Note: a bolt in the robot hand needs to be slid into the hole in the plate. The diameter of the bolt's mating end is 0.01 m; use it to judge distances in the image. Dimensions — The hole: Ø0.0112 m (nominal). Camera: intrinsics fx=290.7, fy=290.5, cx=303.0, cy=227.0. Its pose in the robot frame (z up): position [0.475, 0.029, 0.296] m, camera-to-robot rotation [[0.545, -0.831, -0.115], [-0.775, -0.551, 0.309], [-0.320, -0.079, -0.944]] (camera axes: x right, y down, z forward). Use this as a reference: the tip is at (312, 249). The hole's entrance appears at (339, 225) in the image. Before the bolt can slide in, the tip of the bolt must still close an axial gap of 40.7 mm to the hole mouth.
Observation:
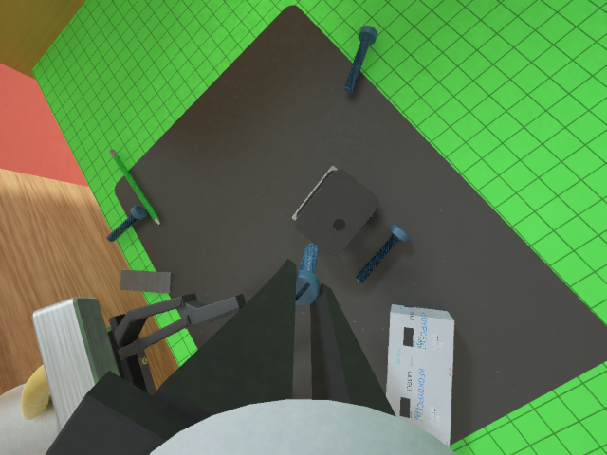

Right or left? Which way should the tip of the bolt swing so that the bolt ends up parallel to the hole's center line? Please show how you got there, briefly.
Tip at (312, 249)
50 mm back along its center line: (304, 280)
If it were straight, that would be at (314, 271)
The difference has a component of 10.0 px left
At about 1.73 px/mm, that's 10.0 / 1.73 = 5.8 mm
Its rear end leans asin(5.8 / 50) = 7° that way, so its tip points right
So: left
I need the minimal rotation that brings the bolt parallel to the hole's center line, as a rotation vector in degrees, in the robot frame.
[2, 8, 4]
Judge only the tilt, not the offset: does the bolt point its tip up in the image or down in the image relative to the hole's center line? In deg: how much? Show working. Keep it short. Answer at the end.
Tip at (312, 249)
50 mm back along its center line: (304, 280)
If it were straight, that would be at (314, 271)
The difference has a component of 9.6 px down in the image
At about 1.65 px/mm, that's 9.6 / 1.65 = 5.8 mm
Its rear end leans asin(5.8 / 50) = 7° that way, so its tip points up in the image
So: up, 7°
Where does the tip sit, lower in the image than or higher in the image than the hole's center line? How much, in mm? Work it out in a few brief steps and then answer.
Tip at (312, 249), hole at (339, 225)
Gap along the axis ≈ 40.7 mm
Pushed straight in, it lands at (310, 237)
Its miss has a component of 12.4 px down in the image
Scale that way ≈ 1.12 px/mm
Offset = 12.4 / 1.12 = 11.1 mm
So: lower, 11.1 mm
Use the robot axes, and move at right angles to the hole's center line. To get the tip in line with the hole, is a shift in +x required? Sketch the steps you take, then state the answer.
Move right ≈ 25.0 mm, along [0.54, -0.78, -0.32]
Move down in the image ≈ -11.1 mm, along [-0.84, -0.49, -0.25]
x: 25.0 × 0.54 + -11.1 × -0.84 = 22.8 mm
So: yes
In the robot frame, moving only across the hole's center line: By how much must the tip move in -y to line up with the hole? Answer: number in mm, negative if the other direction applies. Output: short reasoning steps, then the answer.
Move right ≈ 25.0 mm, along [0.54, -0.78, -0.32]
Move down in the image ≈ -11.1 mm, along [-0.84, -0.49, -0.25]
y: 25.0 × -0.78 + -11.1 × -0.49 = -14.1 mm
So: 14.1
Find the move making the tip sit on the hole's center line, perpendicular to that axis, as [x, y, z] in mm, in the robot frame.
[22.9, -14.0, -5.2]
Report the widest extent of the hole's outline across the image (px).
13 px
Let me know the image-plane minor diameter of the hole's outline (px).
12 px
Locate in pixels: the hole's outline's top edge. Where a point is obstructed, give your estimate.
(339, 218)
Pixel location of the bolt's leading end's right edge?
(318, 249)
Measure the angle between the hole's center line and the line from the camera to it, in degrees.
12°
